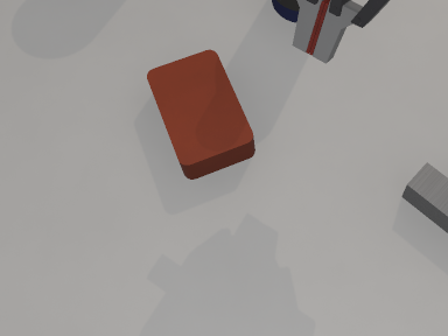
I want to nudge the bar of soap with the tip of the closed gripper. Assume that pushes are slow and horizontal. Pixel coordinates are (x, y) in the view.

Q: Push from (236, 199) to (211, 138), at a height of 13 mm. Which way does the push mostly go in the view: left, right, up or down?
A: up

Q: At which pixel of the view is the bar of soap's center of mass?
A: (201, 113)

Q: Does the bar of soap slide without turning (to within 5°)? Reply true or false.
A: true
